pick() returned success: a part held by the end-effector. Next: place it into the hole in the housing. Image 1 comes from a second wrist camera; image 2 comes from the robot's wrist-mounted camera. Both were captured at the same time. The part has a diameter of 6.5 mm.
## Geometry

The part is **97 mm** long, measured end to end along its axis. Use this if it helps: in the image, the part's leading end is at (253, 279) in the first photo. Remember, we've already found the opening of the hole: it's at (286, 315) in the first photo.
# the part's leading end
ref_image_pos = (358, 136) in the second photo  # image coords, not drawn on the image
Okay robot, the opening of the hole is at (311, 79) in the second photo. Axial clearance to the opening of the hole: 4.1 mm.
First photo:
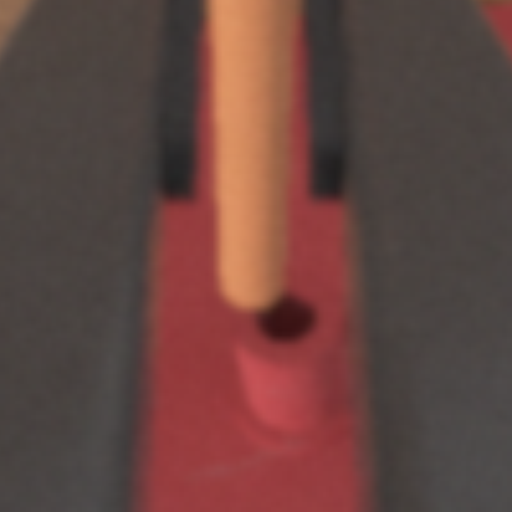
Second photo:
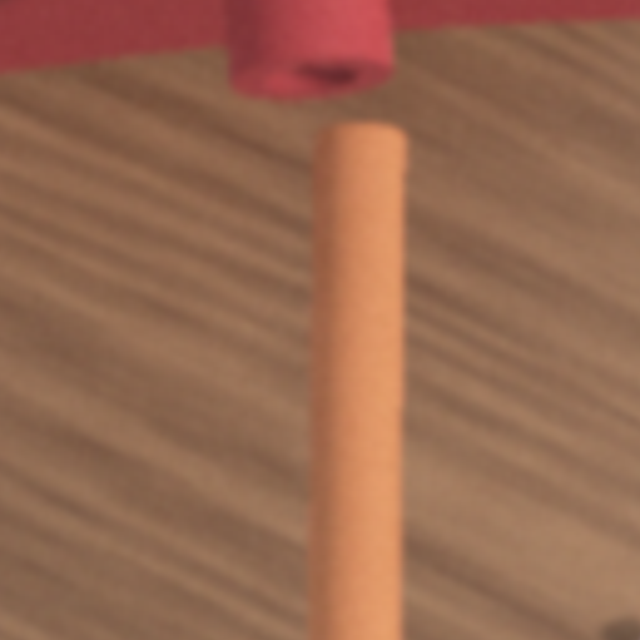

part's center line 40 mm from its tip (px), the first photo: (253, 82)
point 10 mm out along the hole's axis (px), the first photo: (277, 271)
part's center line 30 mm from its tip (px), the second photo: (353, 536)
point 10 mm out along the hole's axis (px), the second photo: (323, 210)
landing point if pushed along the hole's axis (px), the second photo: (354, 83)
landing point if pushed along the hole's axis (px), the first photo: (256, 297)
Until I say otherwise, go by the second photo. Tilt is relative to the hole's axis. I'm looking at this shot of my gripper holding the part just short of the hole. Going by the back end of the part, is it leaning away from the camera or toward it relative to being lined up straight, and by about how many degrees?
Toward the camera, 3°
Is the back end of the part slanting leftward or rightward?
It slants leftward.
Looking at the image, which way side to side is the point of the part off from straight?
Right
